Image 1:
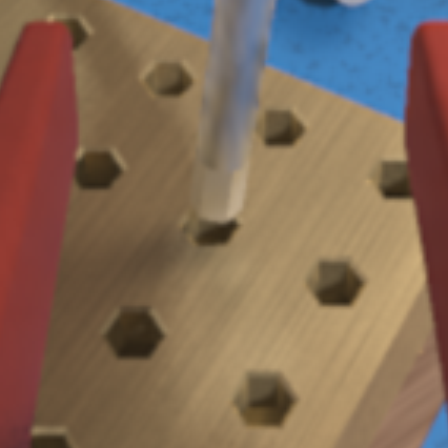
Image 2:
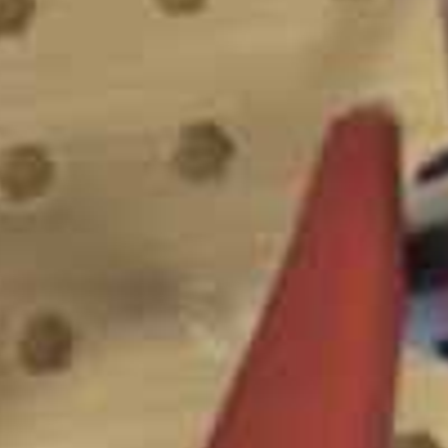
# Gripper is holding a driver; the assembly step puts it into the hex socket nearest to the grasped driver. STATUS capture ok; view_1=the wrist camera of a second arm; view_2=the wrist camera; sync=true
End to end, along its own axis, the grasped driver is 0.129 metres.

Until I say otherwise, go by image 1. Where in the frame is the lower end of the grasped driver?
[215, 207]

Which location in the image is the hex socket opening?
[211, 222]

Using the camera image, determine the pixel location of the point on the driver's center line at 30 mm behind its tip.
[240, 34]

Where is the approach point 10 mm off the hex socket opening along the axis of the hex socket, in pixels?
[209, 180]

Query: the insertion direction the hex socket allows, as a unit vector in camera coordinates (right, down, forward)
[0.00, 0.67, 0.74]

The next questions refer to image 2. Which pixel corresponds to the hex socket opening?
[221, 318]

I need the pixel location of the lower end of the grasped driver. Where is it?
[217, 327]

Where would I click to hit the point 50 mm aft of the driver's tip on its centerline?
[335, 297]

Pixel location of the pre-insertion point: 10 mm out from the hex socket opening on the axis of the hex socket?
[220, 315]

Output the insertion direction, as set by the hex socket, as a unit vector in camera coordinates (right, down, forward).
[-0.16, 0.11, 0.98]

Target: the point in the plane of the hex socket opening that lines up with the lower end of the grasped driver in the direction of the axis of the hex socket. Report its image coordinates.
[217, 328]

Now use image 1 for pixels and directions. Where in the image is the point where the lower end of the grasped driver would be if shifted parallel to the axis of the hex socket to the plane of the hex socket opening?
[216, 228]

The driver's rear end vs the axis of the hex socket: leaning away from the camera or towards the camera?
away

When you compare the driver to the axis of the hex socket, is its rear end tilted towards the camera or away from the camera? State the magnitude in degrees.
away, 10.9°

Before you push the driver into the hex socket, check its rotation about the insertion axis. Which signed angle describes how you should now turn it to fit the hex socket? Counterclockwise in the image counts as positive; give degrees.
+8.0°

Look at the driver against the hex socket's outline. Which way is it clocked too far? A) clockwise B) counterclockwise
A

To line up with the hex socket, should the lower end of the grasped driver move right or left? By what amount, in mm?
left, 0.7 mm

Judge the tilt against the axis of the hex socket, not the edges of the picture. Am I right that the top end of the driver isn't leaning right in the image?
No
